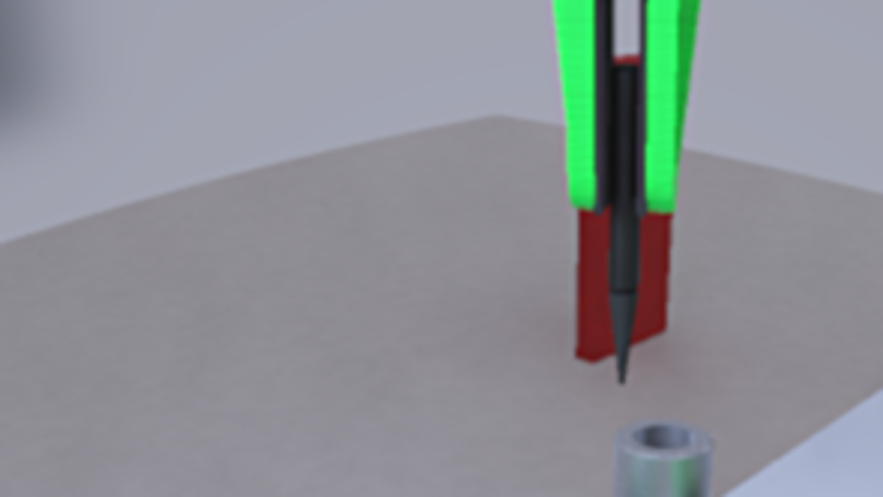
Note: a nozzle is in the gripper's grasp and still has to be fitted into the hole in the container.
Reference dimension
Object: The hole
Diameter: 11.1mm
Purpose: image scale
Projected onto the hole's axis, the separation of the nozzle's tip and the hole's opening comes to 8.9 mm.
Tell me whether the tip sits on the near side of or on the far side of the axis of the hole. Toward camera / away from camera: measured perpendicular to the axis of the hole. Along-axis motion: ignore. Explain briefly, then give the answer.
Tip at (621,383), hole at (664,437)
Gap along the axis ≈ 8.9 mm
Pushed straight in, it lands at (620,429)
Its miss has a component of 6.2 px to the far side
Scale that way ≈ 2.15 px/mm
Offset = 6.2 / 2.15 = 2.9 mm
Answer: far side
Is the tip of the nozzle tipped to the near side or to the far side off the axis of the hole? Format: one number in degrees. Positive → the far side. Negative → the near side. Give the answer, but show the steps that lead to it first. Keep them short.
If it were straight, the nozzle would be seen about 70° from end-on
It's seen about 70° from end-on
Its back end leans 70 - 70 = 0°
Answer: 0
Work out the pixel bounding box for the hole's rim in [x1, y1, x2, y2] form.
[632, 425, 695, 449]
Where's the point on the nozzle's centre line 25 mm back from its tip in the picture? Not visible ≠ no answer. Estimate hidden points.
(624,245)
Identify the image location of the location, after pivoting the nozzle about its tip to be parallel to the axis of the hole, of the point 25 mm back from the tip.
(624,245)
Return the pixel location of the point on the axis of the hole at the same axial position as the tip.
(665,390)
